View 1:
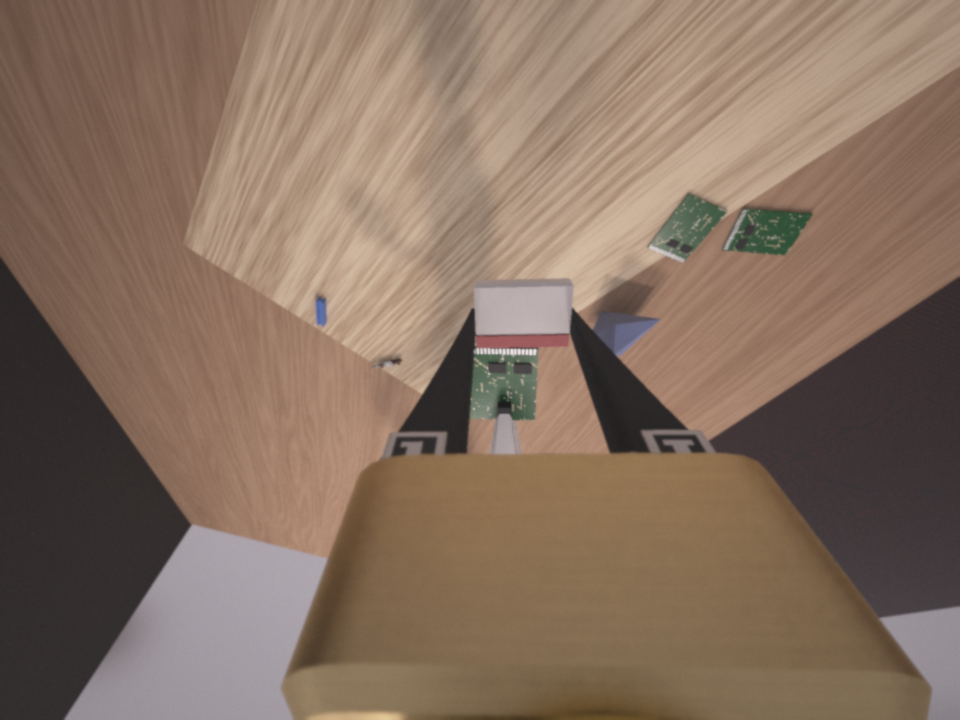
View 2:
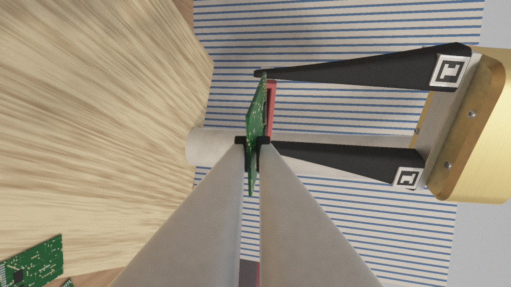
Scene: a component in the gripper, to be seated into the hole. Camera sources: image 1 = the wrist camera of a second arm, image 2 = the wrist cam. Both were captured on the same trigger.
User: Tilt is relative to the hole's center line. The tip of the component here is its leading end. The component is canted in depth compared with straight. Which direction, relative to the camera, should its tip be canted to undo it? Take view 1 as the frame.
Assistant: Away from the camera

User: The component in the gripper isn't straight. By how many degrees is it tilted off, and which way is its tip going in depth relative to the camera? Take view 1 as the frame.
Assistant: 8°, tip toward the camera

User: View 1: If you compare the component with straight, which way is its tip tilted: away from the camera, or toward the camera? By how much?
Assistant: Toward the camera, 8 degrees

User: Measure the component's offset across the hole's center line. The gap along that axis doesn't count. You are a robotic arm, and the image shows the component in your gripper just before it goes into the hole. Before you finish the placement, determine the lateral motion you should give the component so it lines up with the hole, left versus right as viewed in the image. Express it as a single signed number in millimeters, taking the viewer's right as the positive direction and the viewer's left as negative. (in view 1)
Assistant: +11.1 mm

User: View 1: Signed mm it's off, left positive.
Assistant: 11.1 mm

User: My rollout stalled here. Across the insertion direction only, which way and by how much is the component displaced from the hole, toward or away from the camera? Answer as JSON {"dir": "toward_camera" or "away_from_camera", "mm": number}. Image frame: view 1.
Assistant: {"dir": "away_from_camera", "mm": 1.0}

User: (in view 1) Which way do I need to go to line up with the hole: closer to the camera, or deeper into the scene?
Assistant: Closer to the camera.

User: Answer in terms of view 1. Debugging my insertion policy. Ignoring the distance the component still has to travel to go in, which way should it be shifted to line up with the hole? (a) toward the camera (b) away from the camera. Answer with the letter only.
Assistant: a
